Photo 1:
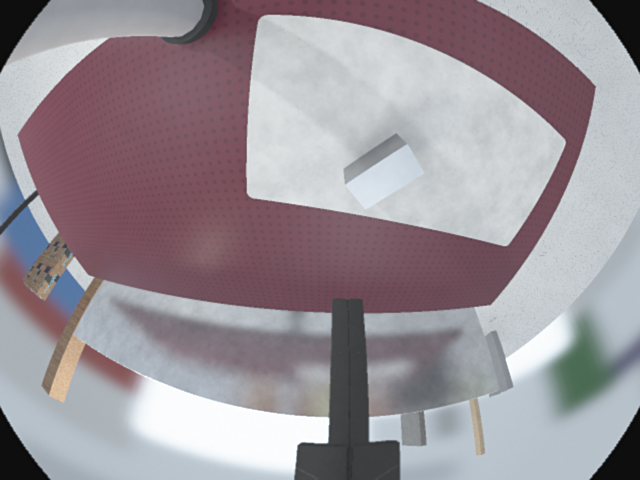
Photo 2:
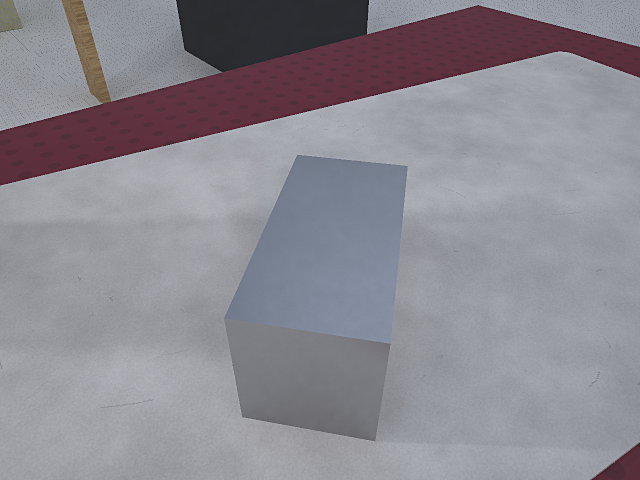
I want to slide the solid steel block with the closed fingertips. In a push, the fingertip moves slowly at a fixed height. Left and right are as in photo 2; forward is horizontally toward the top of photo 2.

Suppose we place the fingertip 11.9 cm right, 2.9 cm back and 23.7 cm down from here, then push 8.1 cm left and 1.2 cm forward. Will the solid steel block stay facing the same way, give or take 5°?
No.
